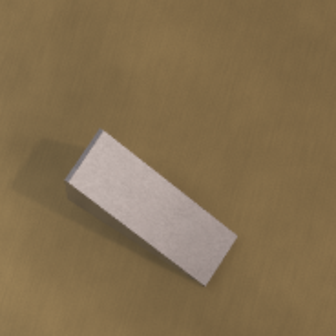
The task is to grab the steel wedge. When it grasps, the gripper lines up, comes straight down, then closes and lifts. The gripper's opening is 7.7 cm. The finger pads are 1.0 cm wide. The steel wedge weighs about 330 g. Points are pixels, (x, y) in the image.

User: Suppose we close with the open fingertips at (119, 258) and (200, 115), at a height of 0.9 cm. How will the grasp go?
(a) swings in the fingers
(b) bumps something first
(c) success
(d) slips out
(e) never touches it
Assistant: c
